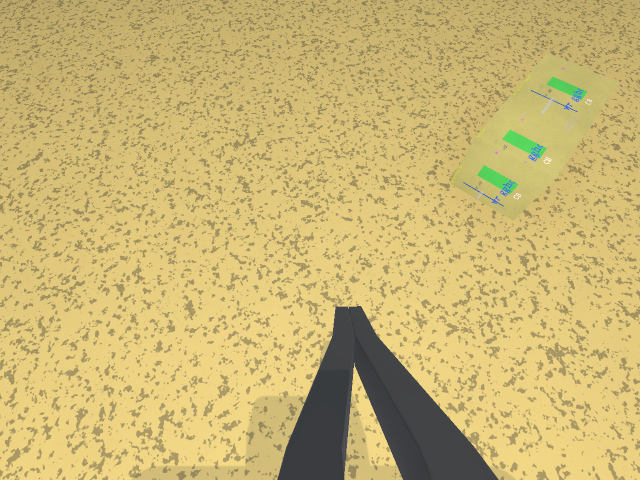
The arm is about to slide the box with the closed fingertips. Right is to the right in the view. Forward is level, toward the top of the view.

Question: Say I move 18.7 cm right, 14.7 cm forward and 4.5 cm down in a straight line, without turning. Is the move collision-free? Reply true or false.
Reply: false
